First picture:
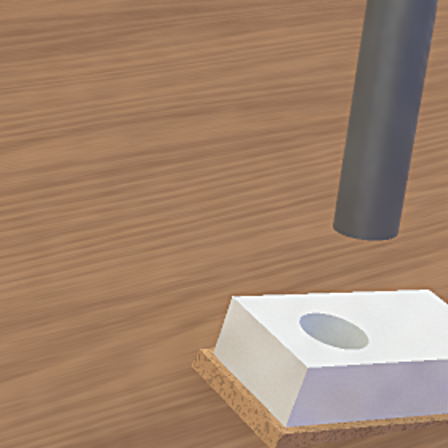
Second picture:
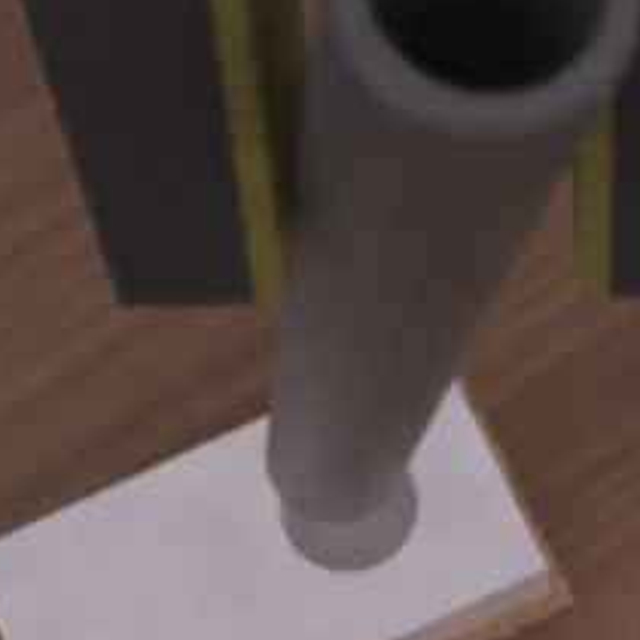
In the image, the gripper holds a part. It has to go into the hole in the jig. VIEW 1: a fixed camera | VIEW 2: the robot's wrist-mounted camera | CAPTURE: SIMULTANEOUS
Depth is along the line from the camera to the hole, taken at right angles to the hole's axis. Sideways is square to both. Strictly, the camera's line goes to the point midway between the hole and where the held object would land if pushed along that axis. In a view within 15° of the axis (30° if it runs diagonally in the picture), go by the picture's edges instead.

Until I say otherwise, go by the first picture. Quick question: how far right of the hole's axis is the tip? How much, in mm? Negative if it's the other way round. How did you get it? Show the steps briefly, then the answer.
Tip at (365,229), hole at (334,331)
Gap along the axis ≈ 24.3 mm
Pushed straight in, it lands at (327,327)
Its miss has a component of 7.3 px left
Scale that way ≈ 4.63 px/mm
Offset = 7.3 / 4.63 = 1.6 mm
Final answer: -1.6
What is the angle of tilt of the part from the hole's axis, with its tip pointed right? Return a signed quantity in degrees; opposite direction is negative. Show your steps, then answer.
Tip at (365,229)
30 mm back along its center line: (387,90)
If it were straight, that would be at (416,97)
The difference has a component of 29.2 px left
At about 5.06 px/mm, that's 29.2 / 5.06 = 5.8 mm
Its rear end leans asin(5.8 / 30) = 11° that way, so its tip points right
Final answer: 11
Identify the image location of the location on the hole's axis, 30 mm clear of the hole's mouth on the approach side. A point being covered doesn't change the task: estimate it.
(381,209)
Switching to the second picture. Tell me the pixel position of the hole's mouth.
(348,504)
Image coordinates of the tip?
(334,456)
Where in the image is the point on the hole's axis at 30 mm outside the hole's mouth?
(315,427)
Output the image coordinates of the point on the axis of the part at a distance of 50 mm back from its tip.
(374,329)
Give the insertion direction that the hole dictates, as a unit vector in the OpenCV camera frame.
[0.03, 0.21, 0.98]
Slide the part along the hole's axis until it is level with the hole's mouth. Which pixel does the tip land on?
(359,515)
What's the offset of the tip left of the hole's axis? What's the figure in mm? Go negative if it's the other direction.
-0.5
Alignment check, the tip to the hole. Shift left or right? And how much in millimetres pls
Left, 0.5 mm
